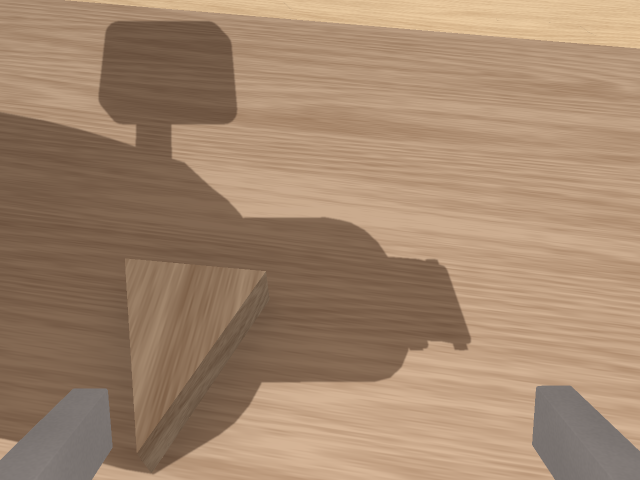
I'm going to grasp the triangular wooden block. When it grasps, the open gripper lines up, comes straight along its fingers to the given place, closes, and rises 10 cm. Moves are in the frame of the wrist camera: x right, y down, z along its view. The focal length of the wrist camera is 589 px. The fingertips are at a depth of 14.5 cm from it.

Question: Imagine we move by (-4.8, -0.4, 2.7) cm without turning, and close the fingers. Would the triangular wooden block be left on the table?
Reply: Yes

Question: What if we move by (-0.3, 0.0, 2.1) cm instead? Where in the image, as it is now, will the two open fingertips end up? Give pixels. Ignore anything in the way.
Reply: (125, 396) and (494, 393)

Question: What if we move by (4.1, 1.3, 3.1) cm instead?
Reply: (286, 431) and (635, 429)

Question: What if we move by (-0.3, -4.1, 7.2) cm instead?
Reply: (172, 247) and (455, 246)

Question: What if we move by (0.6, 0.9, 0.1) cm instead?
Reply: (134, 454) and (555, 451)
